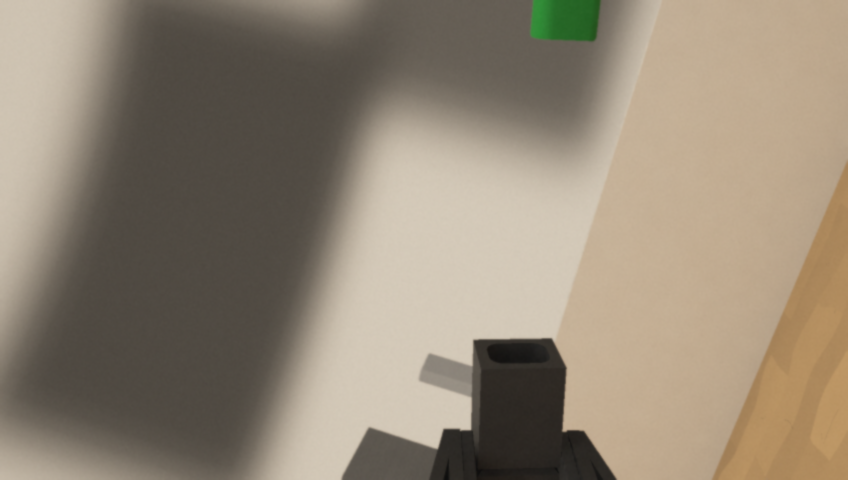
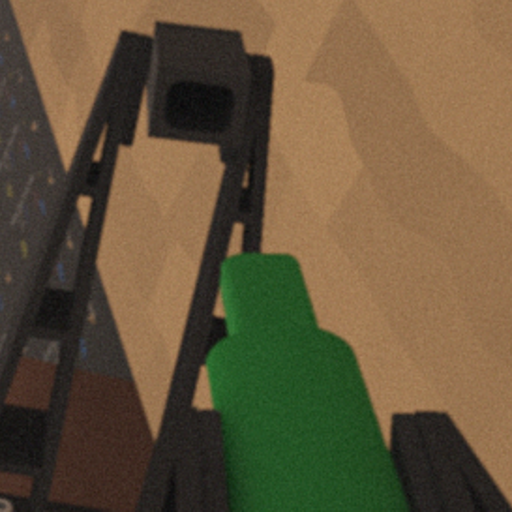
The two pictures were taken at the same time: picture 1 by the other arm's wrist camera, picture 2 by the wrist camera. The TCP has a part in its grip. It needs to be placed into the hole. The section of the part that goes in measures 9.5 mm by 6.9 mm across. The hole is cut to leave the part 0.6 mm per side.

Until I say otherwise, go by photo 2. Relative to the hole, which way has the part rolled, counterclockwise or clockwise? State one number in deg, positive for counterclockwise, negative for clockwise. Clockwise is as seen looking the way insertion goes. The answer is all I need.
+7
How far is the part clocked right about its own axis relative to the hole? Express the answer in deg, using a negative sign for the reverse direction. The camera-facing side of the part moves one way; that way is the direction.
-7
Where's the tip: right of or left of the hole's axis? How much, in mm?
Right, 4.5 mm
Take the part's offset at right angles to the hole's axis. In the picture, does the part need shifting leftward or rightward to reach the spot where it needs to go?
It needs shifting leftward.
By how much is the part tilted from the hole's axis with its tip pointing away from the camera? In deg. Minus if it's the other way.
-2
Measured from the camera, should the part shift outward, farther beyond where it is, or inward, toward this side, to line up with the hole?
Inward
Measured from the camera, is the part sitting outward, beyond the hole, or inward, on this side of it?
Outward
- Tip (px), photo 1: [562, 39]
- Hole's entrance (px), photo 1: [518, 353]
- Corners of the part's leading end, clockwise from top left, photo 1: [528, 36], [582, 38], [598, 41], [541, 39]
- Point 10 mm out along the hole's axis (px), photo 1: [520, 300]
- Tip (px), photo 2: [259, 277]
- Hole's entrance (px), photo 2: [199, 107]
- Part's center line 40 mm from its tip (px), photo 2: [313, 491]
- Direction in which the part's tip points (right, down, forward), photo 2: [-0.03, -0.36, 0.93]
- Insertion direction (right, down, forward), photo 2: [0.01, -0.34, 0.94]
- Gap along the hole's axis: 53.4 mm
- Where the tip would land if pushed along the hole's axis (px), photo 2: [229, 112]
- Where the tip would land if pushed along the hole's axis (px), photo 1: [545, 353]
